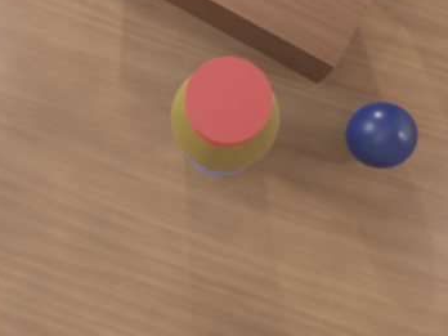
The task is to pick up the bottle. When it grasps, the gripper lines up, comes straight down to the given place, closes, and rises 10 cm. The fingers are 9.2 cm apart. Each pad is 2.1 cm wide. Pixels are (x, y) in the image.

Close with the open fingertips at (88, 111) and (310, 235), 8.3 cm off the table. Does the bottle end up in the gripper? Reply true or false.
false
